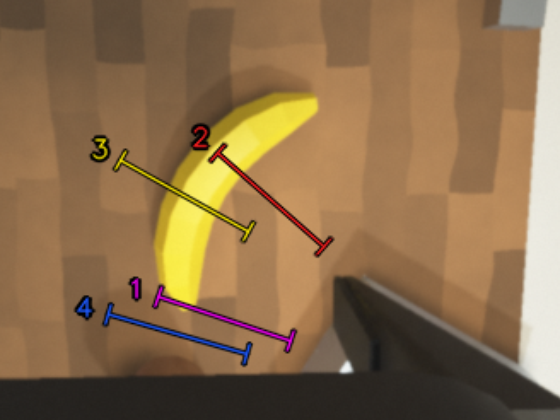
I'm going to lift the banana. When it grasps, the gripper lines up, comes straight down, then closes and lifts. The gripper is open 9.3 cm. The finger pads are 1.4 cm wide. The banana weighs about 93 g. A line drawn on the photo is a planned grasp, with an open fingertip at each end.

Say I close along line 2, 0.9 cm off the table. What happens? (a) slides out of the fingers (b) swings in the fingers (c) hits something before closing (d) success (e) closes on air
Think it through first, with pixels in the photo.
Open fingertips: [217, 153] and [323, 246]
Way in: a finger hits the banana at [207, 164].
Answer: c
